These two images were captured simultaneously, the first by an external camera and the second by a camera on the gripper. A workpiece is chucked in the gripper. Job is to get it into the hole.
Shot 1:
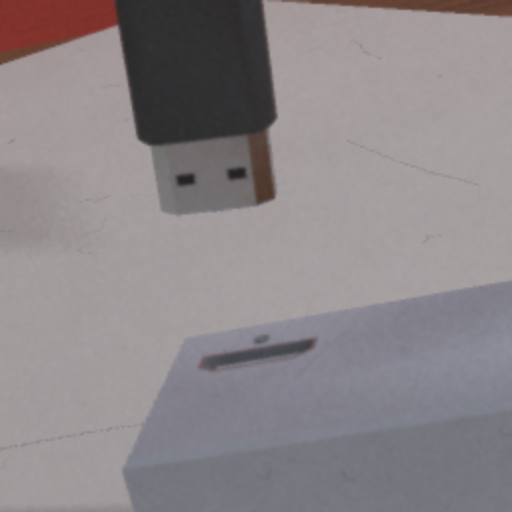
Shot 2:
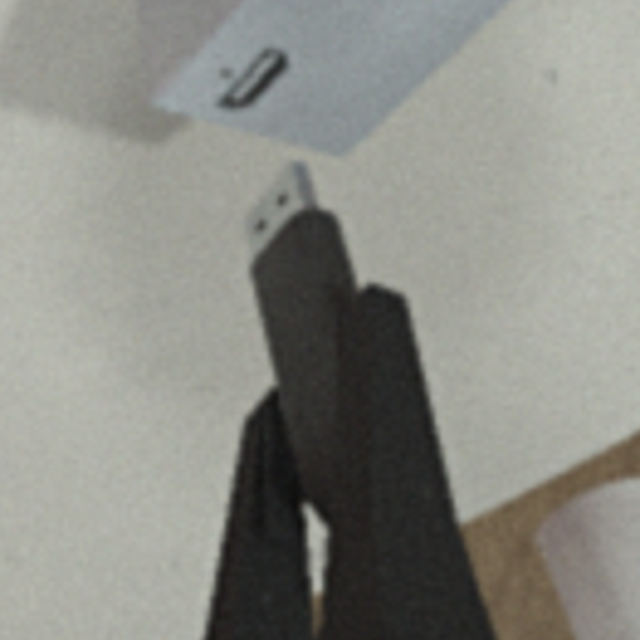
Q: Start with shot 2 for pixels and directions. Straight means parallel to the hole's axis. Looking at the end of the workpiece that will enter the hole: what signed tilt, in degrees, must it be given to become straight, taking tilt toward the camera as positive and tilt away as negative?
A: 4°

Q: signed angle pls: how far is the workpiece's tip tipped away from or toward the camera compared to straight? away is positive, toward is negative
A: +4°

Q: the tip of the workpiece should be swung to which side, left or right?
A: right

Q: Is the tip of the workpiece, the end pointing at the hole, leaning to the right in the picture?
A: No

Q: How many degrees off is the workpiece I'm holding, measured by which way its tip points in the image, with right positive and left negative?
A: -4°
